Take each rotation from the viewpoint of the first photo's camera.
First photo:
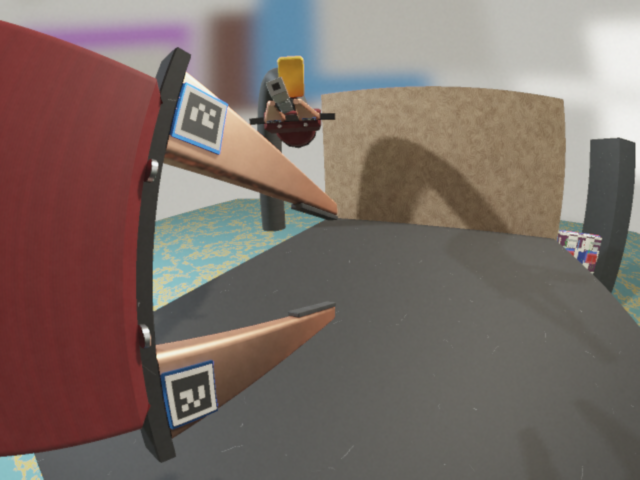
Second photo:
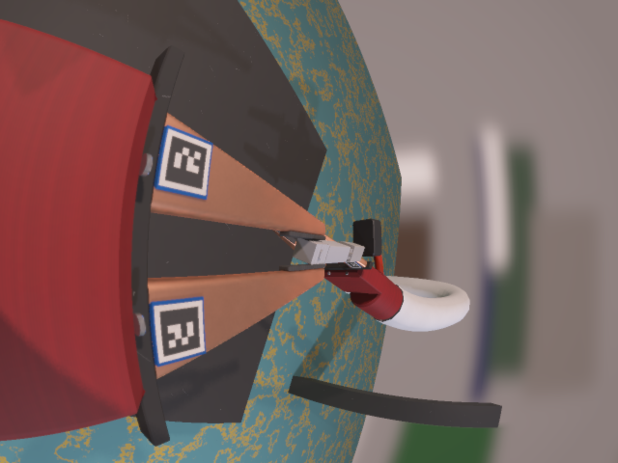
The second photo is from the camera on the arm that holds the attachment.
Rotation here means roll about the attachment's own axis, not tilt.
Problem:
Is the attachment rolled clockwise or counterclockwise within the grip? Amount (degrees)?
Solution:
18° counterclockwise
